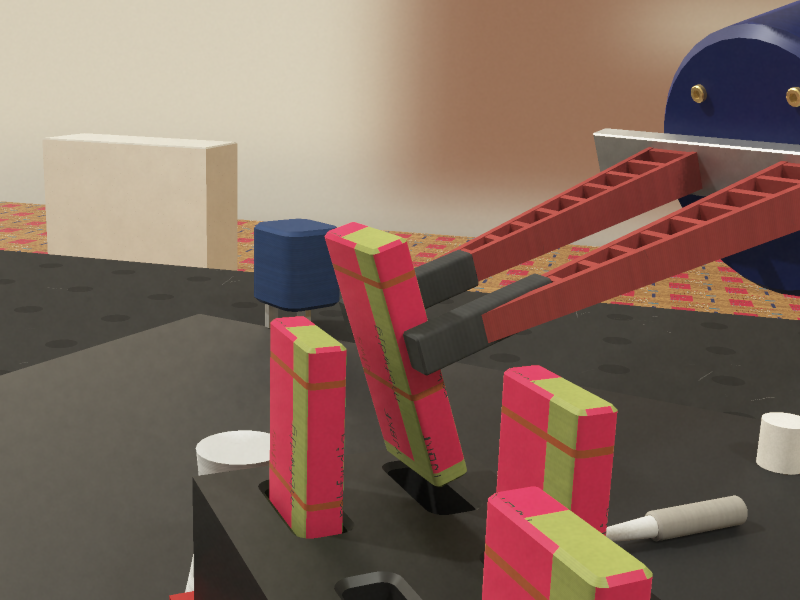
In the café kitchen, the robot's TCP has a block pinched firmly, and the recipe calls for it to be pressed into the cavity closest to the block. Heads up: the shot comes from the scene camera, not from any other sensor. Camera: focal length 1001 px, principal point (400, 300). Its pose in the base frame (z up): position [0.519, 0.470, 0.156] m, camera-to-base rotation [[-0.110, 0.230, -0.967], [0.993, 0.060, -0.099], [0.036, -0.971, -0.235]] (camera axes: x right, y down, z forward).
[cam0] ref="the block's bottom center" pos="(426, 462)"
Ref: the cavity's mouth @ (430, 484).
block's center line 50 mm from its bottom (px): (373, 274)
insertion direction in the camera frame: [-0.04, 0.97, 0.23]
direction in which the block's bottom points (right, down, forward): [0.25, 0.91, 0.34]
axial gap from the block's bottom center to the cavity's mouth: 4.9 mm
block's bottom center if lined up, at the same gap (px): (431, 465)
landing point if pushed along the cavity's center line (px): (425, 481)
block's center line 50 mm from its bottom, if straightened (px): (435, 260)

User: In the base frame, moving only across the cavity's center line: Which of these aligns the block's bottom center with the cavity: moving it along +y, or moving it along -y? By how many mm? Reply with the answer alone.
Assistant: +y, 1.3 mm

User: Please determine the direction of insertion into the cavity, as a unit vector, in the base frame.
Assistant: [0.00, 0.00, -1.00]

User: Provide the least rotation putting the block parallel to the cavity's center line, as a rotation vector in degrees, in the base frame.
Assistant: [-15, -9, 0]

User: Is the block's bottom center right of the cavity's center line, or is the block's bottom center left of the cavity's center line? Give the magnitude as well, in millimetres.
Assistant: left, 1.2 mm

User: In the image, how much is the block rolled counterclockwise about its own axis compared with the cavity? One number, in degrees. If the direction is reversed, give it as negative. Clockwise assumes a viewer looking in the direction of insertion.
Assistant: 3

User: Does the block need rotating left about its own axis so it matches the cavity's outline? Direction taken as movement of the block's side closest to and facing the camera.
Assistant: yes

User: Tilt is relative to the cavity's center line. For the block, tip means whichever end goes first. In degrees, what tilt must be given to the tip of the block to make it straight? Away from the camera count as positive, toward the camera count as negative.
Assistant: -8°

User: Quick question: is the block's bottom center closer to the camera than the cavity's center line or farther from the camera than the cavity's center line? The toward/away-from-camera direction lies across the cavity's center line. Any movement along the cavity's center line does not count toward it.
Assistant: farther

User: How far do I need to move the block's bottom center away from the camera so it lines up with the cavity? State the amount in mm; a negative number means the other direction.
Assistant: -1.9
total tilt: 18 deg
